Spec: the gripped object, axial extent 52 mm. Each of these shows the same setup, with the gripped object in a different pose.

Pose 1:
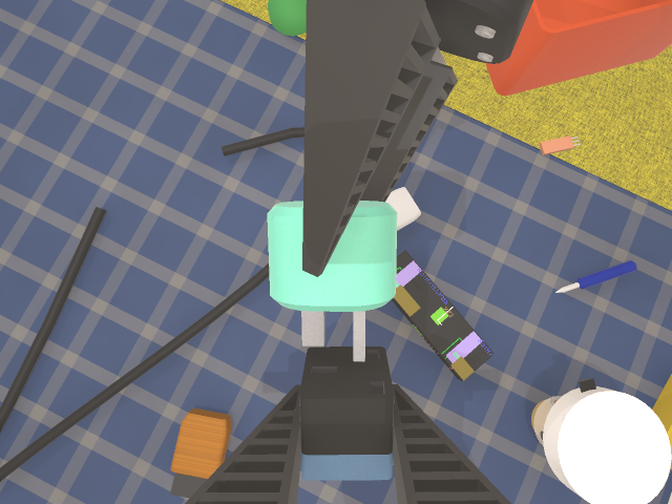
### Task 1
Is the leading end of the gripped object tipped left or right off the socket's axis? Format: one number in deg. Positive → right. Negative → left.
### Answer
0

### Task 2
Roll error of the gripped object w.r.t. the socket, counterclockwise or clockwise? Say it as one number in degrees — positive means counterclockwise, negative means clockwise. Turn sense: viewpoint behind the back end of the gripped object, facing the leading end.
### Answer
-3

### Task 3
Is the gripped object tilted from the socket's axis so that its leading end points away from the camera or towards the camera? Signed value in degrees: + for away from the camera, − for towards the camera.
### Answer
-4

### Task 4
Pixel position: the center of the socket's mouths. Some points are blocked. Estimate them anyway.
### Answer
(346, 369)

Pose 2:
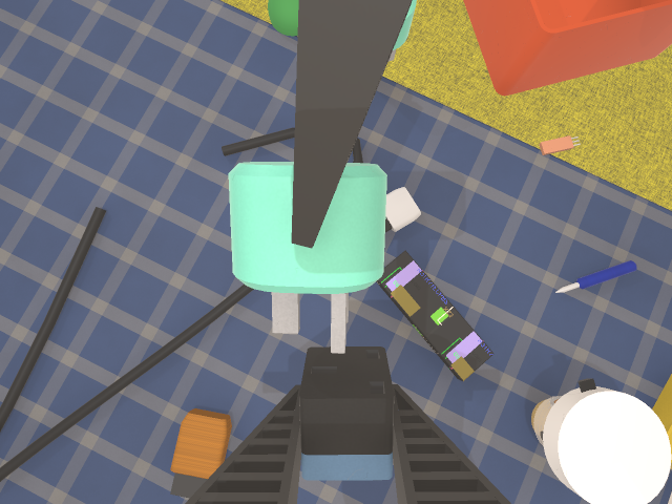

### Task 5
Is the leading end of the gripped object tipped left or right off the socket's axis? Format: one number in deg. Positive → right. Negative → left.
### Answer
-1

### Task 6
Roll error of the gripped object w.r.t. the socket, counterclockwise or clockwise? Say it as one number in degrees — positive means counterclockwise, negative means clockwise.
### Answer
-2

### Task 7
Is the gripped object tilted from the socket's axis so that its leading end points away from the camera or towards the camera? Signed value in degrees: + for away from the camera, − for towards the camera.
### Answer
-1

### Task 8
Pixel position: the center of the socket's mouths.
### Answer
(346, 369)

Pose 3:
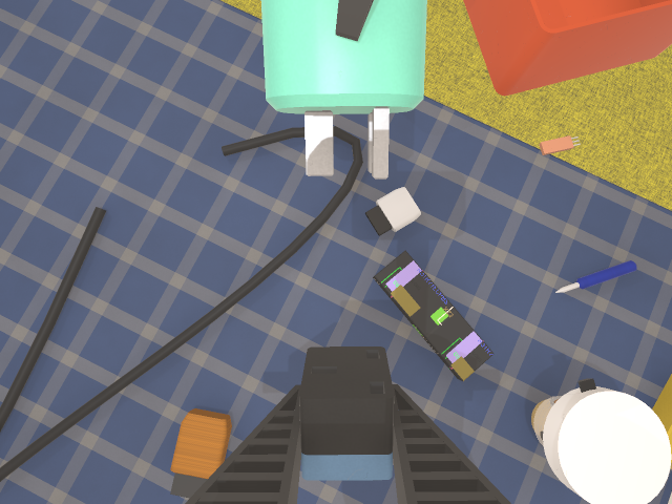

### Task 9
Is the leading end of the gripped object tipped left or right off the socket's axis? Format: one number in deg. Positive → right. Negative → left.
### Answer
0

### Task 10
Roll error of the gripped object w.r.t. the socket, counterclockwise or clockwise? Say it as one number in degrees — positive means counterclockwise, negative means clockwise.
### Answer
0

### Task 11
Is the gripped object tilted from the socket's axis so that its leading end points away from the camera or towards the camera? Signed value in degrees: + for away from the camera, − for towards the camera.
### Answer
0

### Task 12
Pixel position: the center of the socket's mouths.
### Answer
(346, 369)

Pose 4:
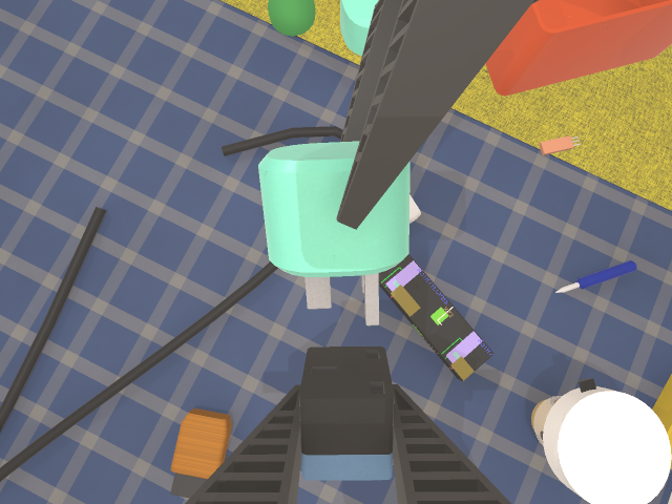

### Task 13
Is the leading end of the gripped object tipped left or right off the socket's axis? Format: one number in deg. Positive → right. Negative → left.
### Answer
2

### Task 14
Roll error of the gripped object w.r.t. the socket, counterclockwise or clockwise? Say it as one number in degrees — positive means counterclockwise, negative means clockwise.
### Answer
1

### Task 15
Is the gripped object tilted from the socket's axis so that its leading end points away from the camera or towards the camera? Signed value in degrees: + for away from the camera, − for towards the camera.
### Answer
7

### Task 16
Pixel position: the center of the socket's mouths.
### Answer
(346, 369)

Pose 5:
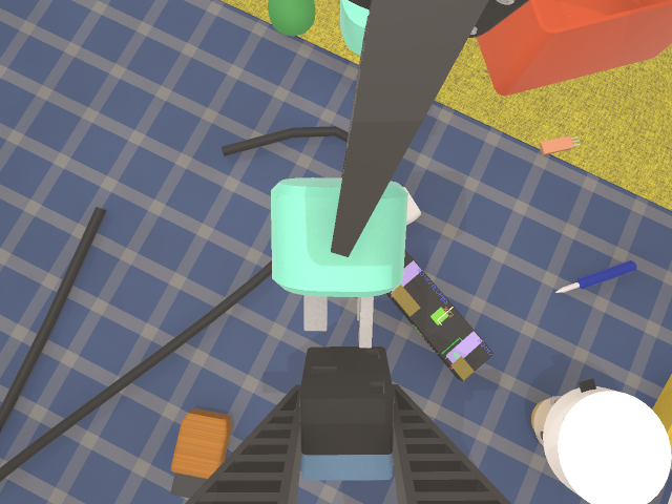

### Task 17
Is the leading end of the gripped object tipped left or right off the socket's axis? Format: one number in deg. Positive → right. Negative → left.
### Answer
-2

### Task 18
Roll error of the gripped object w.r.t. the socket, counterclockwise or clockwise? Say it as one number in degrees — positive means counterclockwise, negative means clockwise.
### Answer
0

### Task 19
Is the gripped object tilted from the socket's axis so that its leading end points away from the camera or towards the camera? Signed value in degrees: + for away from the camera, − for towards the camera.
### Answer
0

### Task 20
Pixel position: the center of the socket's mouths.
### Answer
(346, 369)

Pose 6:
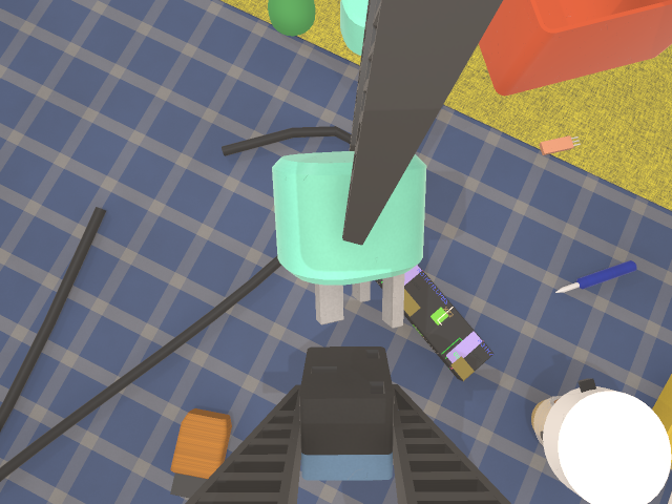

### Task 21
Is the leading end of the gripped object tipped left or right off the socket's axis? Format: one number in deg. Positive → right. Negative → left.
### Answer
0

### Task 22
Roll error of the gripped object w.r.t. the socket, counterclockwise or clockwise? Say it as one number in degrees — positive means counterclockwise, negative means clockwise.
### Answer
25

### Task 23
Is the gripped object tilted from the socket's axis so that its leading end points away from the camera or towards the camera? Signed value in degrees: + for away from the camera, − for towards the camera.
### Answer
3

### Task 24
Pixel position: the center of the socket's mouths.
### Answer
(346, 369)

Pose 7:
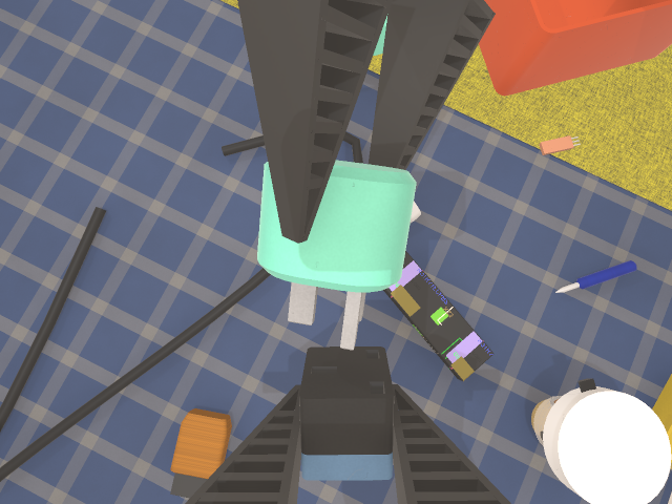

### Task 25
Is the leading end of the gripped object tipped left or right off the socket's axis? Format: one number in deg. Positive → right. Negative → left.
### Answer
-7

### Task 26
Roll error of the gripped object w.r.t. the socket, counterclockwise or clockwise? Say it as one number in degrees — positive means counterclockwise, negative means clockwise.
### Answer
-8

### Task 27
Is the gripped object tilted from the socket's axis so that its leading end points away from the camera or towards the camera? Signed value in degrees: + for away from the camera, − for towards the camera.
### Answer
0

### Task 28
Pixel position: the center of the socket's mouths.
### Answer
(346, 369)

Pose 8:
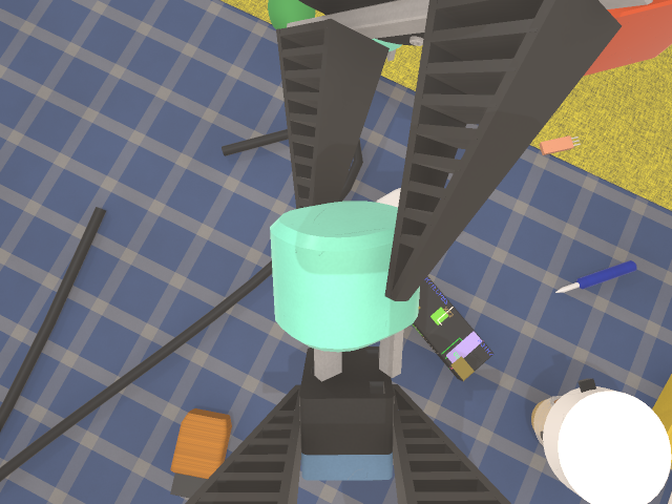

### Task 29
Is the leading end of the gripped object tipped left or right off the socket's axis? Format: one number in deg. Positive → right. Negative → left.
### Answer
-1

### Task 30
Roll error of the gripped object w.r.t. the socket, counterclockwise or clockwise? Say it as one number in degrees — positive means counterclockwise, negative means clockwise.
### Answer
38

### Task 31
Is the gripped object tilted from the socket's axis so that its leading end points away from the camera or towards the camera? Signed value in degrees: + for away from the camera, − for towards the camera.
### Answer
6

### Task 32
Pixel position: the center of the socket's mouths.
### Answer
(346, 369)
